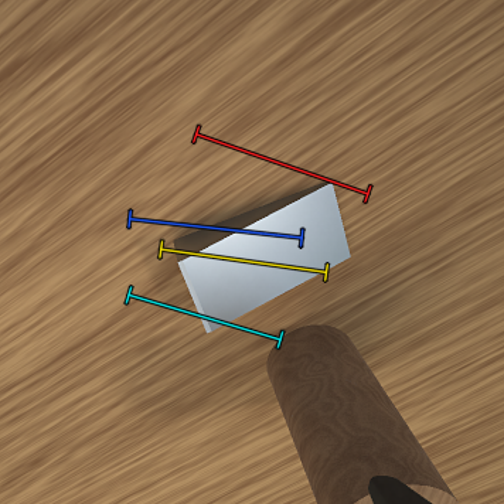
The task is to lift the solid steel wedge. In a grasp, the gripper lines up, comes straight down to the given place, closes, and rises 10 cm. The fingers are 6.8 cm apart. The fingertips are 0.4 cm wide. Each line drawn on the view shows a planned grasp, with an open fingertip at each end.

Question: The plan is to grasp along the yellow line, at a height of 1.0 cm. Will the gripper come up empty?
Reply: Yes
